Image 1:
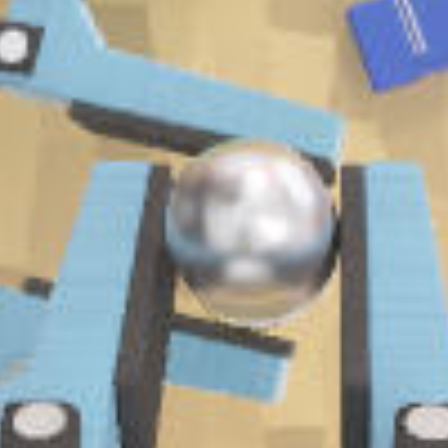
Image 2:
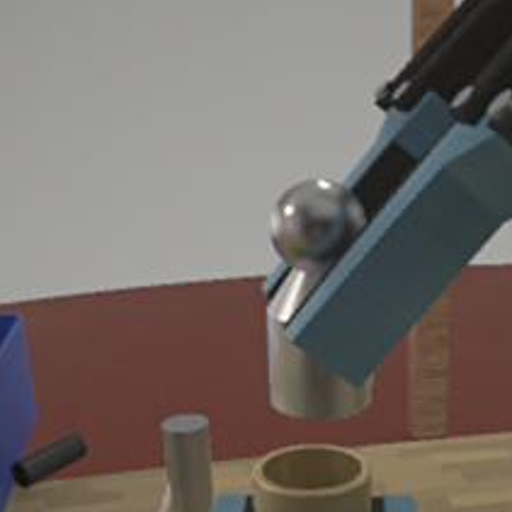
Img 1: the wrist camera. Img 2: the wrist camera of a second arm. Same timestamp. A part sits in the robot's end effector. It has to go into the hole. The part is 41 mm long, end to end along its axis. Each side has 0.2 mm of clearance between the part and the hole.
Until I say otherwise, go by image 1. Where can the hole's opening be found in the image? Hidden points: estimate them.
[251, 238]
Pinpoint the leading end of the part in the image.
[262, 249]
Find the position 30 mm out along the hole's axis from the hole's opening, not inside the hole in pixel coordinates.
[248, 217]
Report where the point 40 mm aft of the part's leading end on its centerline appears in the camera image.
[245, 214]
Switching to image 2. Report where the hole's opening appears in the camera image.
[311, 467]
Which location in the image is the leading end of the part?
[321, 400]
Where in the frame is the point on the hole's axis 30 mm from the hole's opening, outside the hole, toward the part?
[308, 314]
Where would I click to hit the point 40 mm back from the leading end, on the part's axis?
[317, 185]
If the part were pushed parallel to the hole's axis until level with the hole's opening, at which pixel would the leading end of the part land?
[322, 463]
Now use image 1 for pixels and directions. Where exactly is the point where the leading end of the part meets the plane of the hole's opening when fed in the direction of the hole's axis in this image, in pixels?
[263, 256]
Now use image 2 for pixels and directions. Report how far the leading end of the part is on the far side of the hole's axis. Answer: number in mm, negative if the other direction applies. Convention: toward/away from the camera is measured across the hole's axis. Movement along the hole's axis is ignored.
+2
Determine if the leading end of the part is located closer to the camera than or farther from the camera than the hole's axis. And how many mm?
Farther, 2 mm
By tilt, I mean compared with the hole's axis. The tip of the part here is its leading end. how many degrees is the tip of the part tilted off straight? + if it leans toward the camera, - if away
-2°
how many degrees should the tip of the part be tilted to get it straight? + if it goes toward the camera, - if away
+2°
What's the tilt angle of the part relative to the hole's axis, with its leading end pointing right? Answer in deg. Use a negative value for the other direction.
0
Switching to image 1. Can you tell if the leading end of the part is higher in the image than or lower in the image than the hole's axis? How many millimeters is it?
Lower, 2 mm
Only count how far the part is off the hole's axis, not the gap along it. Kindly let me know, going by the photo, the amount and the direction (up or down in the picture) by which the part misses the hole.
Down, 2 mm
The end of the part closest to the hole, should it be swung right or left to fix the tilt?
It should be swung left.
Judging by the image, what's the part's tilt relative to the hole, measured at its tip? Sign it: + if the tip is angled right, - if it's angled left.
2°
